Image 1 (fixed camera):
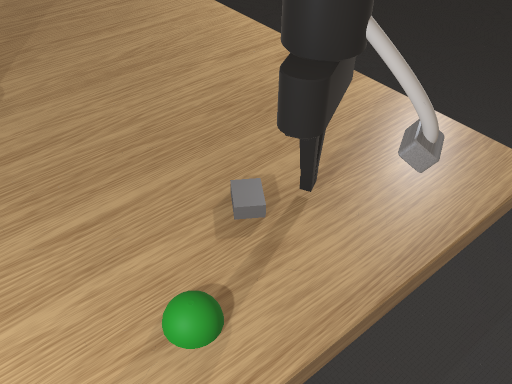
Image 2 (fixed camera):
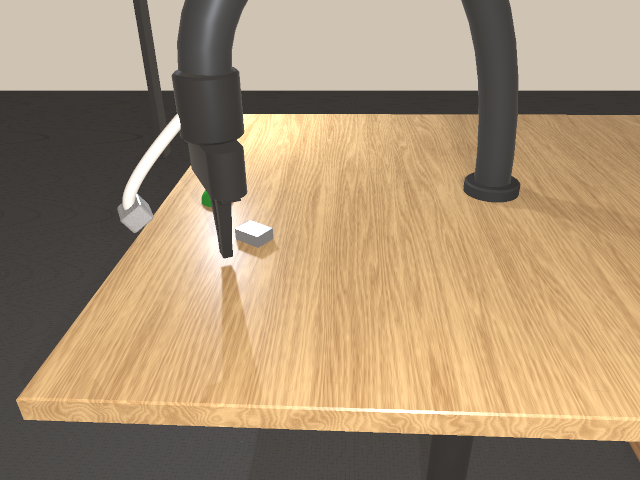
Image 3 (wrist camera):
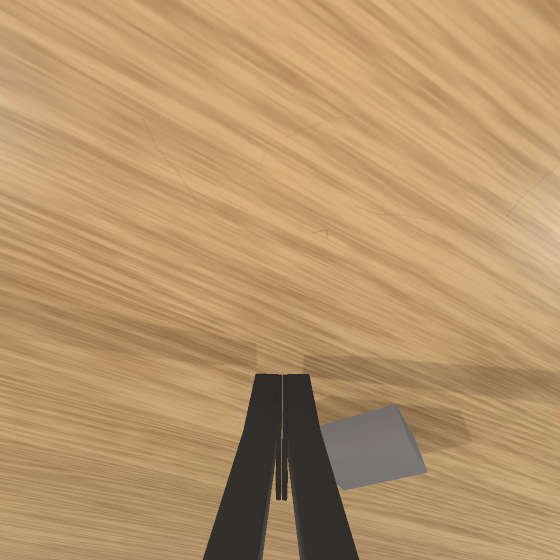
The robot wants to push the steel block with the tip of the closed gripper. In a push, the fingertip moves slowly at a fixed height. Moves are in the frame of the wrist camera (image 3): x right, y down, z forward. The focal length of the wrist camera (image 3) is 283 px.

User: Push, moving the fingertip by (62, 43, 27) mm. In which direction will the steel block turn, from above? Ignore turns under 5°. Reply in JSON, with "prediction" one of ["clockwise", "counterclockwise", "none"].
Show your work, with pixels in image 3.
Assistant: The push goes from (282, 384) to (409, 453).
In image 3, it goes mostly right.
The center of mass is at (368, 449). Projected to the push's height, it's at (369, 454).
The push's line passes above the center of mass.
Pushing right, above the center of mass, turns it clockwise.
Answer: {"prediction": "clockwise"}

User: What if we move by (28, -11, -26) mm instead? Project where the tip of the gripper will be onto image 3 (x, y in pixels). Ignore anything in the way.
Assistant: (377, 381)
